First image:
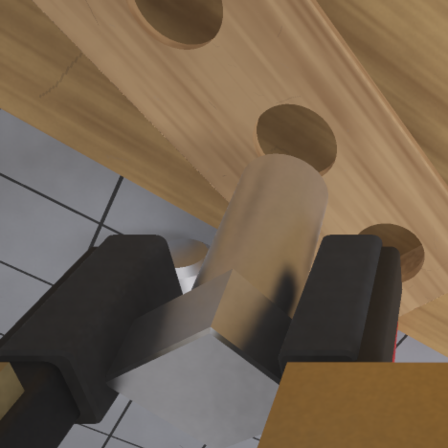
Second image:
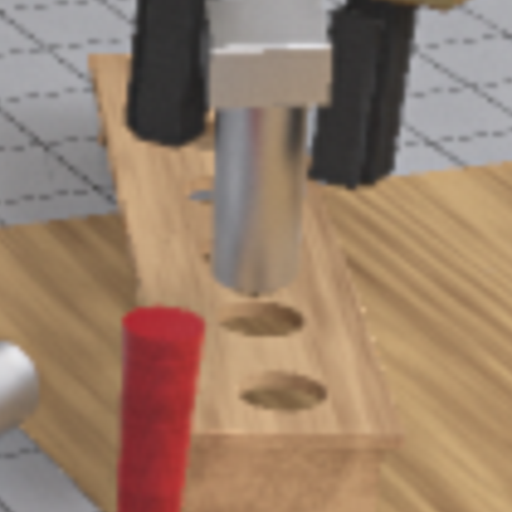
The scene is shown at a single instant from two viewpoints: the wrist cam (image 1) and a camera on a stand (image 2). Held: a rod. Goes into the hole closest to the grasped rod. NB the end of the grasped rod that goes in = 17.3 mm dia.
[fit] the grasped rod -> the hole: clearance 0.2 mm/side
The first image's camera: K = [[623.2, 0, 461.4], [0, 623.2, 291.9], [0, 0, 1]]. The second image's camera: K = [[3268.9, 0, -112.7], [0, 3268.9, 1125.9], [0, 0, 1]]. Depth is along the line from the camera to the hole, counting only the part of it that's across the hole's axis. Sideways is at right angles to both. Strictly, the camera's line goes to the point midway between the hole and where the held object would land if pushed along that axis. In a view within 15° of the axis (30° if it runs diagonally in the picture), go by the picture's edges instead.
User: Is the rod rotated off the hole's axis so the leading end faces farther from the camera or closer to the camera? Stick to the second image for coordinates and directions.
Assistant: Farther
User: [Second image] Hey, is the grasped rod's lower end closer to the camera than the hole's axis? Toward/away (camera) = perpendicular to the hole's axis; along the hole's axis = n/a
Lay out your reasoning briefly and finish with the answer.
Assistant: The second image: leading end at (254, 279), hole at (260, 319)
The first image: leading end at (287, 184), hole at (295, 144)
Let g be the gap along the axis, d the offset away from the second image's camera, and s the offset to the right in the second image
s ≈ -1.9 mm
In the second image it looks 7.4 mm out along the axis: 0.92 g + 0.39 d = 7.4
In the first image it looks 2.0 mm across the axis (right is positive): -0.82 d + 0.58 s = 2.0
Solving: g = 9.6 mm, d = -3.8 mm
Answer: Yes
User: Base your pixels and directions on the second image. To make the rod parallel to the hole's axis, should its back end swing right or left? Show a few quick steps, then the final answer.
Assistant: Leading end at (254, 279)
50 mm back along its center line: (265, 34)
If it were straight, that would be at (280, 23)
The difference has a component of 13.6 px left
At about 5.42 px/mm, that's 13.6 / 5.42 = 2.5 mm
Its back end leans asin(2.5 / 50) = 3° that way, so its leading end points right
Answer: Right
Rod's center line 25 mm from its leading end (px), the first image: (258, 268)
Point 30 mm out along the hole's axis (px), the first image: (258, 218)
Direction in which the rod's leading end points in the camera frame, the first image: [0.01, -0.71, 0.70]
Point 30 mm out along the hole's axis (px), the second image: (275, 171)
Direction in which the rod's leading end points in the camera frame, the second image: [0.04, 0.73, 0.68]
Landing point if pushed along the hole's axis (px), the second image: (249, 326)
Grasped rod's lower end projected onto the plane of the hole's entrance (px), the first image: (297, 163)
